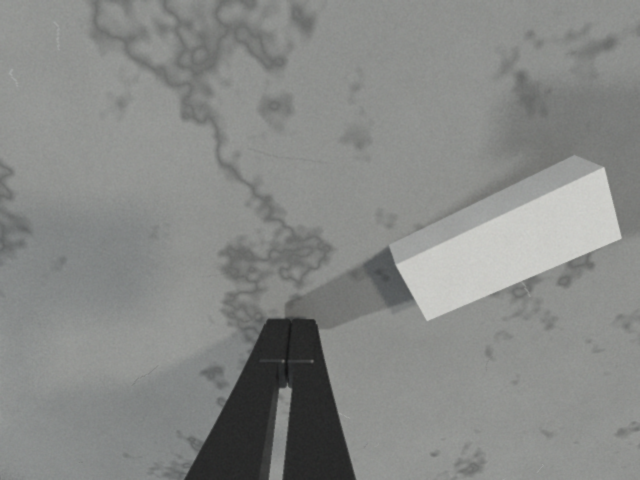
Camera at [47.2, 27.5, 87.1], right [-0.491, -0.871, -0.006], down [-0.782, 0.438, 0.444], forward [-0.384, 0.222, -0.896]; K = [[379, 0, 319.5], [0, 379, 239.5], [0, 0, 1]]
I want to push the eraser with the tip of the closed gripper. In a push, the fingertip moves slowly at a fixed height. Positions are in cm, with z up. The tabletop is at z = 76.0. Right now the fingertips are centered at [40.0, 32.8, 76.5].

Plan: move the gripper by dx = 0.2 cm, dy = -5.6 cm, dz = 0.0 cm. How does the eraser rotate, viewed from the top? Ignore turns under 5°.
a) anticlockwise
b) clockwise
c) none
c
